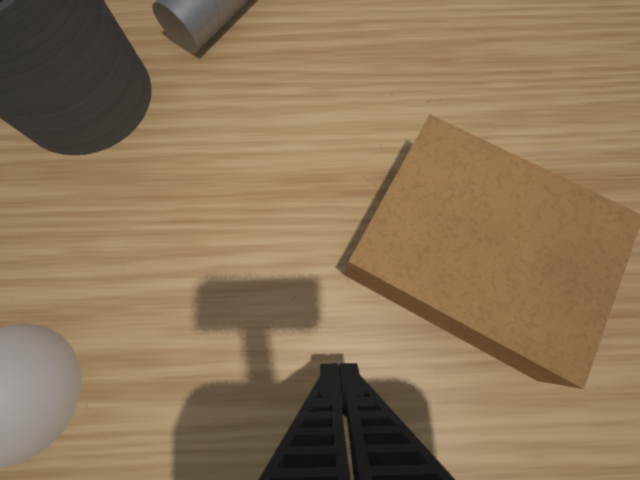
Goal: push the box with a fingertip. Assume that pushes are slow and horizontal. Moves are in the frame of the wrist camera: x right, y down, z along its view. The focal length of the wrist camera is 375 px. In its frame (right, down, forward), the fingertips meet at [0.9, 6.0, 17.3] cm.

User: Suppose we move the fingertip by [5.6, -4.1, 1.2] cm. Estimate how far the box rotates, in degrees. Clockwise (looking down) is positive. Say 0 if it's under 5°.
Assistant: 0
